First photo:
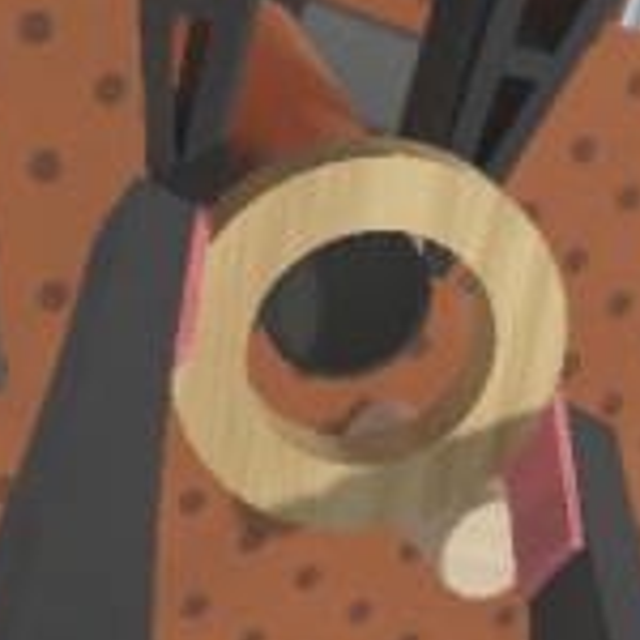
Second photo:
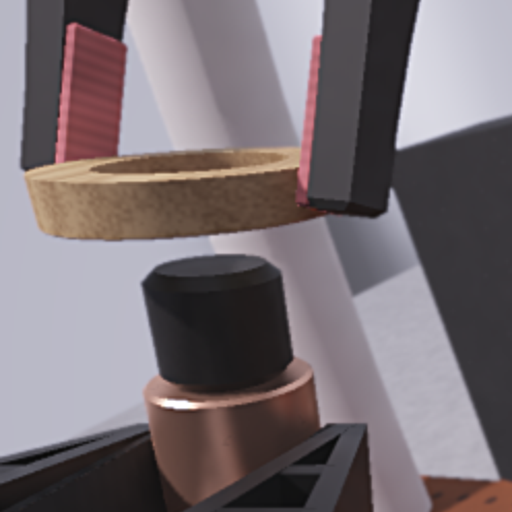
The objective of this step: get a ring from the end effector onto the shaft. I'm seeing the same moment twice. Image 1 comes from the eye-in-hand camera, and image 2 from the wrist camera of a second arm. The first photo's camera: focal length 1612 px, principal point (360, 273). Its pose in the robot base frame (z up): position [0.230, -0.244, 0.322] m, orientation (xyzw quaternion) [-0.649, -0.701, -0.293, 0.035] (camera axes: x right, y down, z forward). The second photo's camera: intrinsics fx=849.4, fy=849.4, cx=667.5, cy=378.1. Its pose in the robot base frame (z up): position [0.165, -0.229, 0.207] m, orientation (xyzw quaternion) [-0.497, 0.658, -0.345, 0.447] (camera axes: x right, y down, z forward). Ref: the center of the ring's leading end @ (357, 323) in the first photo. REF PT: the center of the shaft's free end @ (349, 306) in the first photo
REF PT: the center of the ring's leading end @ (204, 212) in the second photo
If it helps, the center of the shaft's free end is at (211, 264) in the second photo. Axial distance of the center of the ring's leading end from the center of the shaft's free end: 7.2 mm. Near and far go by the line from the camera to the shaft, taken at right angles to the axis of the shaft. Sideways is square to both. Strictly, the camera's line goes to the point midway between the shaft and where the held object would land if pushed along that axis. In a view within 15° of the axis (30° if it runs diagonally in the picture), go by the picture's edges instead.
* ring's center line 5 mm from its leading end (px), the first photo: (369, 344)
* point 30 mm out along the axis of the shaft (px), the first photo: (415, 448)
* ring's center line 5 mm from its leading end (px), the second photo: (196, 174)
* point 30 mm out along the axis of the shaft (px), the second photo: (169, 25)
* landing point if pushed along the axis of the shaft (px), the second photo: (213, 266)
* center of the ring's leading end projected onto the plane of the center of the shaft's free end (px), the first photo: (344, 295)
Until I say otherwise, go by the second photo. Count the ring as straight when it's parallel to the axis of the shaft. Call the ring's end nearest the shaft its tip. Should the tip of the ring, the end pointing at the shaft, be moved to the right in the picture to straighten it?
No
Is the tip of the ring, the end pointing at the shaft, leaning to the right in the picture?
Yes
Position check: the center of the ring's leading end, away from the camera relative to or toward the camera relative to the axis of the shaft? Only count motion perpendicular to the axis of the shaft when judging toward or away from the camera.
toward
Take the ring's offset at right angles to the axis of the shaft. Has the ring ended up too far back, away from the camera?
No
